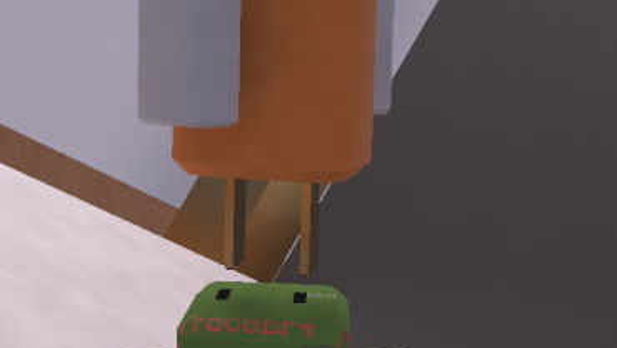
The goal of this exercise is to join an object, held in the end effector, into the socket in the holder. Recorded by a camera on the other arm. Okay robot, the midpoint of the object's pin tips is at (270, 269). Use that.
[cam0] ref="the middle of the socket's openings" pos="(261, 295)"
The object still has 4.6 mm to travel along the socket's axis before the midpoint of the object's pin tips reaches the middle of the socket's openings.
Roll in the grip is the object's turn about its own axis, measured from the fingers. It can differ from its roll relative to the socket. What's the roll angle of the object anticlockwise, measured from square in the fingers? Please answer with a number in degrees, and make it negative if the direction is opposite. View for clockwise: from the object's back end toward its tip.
23

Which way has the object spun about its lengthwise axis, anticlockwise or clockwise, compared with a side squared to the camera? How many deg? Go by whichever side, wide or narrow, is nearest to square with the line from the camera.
Clockwise, 15°

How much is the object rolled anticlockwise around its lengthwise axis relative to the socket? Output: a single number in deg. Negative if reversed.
-12

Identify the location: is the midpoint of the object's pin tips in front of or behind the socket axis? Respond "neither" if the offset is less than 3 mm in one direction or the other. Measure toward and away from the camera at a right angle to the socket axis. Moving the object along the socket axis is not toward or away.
neither

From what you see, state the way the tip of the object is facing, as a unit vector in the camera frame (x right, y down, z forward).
[-0.02, 1.00, 0.09]

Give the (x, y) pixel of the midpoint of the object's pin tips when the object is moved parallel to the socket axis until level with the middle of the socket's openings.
(270, 296)
